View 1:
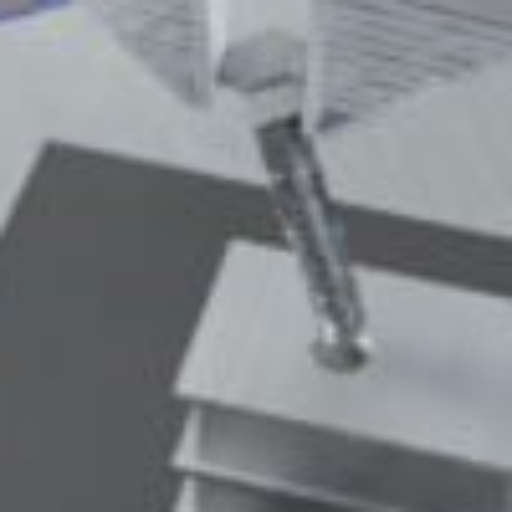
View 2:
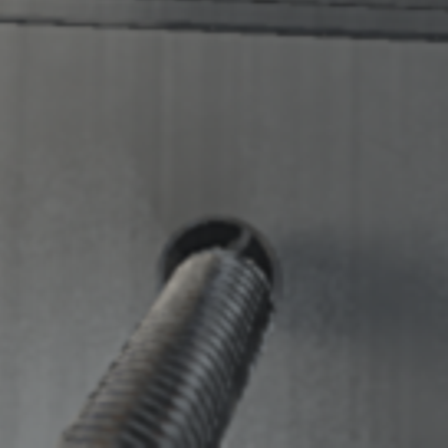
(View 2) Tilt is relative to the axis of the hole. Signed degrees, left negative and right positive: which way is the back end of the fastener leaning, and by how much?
-16°
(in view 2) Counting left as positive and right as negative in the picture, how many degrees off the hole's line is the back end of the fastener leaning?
16°
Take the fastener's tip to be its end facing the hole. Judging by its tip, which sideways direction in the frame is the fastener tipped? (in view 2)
Right
